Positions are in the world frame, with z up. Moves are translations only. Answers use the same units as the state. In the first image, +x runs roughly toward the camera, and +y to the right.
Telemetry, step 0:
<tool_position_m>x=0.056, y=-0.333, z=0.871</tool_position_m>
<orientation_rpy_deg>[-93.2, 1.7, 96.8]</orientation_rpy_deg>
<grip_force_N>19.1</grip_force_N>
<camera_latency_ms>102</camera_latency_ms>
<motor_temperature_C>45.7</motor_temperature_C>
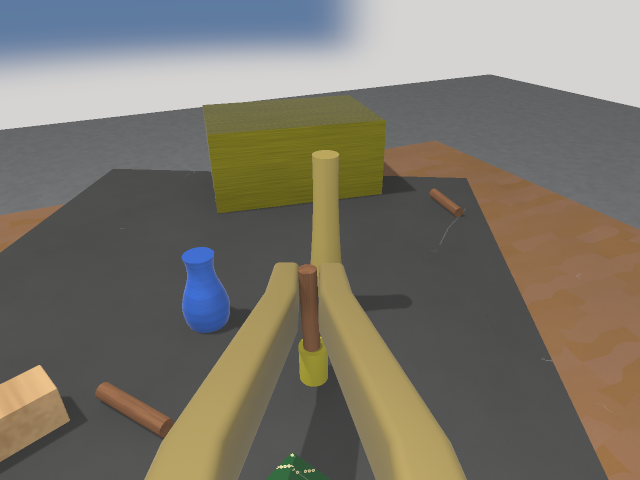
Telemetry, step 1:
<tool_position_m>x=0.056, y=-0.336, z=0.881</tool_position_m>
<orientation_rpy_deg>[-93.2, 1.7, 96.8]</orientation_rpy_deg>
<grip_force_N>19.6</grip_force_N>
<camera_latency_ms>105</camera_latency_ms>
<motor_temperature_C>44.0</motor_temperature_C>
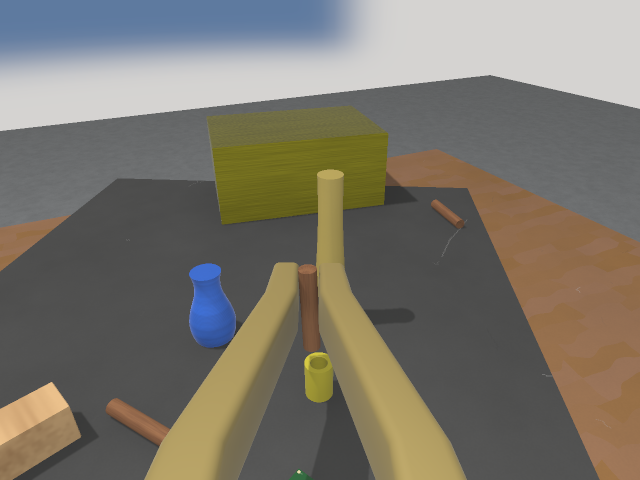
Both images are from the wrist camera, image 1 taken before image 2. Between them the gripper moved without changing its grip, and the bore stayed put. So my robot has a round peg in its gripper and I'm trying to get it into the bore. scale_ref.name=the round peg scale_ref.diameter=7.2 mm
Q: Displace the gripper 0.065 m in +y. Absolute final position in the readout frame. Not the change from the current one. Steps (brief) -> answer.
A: Now at x=0.056, y=-0.336, z=0.881
Move by x=0.000, y=0.065, z=0.000
x: 0.056 + 0.000 = 0.056
y: -0.336 + 0.065 = -0.271
z: 0.881 + 0.000 = 0.881
Answer: x=0.056, y=-0.271, z=0.881
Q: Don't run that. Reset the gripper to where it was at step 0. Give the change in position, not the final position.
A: x=0.000, y=0.003, z=-0.010
